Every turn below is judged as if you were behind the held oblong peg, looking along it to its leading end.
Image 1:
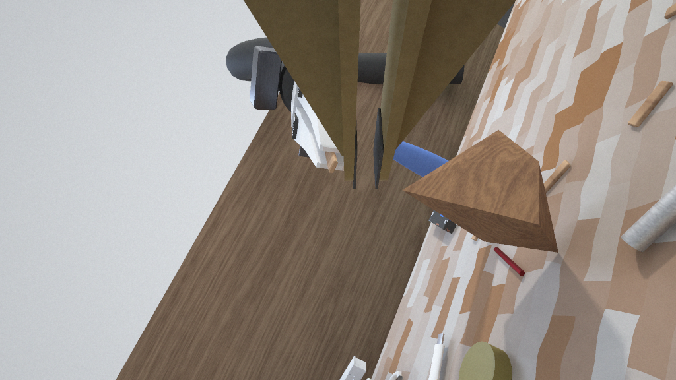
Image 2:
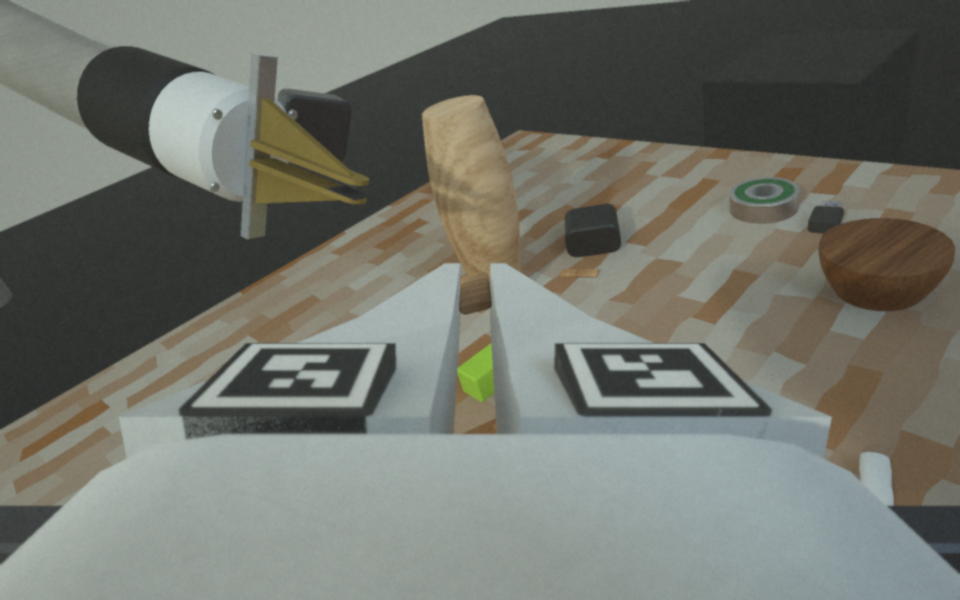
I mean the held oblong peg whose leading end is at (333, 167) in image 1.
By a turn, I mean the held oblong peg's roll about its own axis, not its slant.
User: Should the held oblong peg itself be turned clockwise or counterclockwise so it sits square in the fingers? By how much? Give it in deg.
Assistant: Clockwise, 14°
